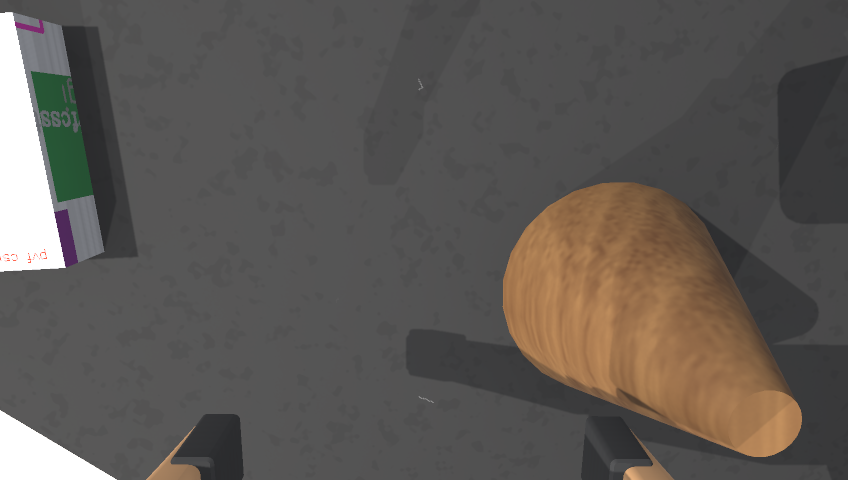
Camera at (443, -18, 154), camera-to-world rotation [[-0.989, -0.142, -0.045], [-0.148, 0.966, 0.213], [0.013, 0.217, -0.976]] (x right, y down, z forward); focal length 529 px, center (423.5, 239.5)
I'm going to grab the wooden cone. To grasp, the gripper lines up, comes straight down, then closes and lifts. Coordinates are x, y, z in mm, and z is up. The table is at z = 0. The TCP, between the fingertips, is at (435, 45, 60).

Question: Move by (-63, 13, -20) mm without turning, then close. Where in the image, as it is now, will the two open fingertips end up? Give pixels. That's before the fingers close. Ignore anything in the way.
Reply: (523, 476) and (796, 477)

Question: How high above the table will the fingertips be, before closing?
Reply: 40 mm

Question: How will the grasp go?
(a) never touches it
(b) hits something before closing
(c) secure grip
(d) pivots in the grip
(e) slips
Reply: a

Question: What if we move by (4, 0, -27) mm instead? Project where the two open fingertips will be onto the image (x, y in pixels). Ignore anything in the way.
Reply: (259, 378) and (532, 380)

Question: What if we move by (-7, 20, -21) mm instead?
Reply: (293, 469) and (569, 470)
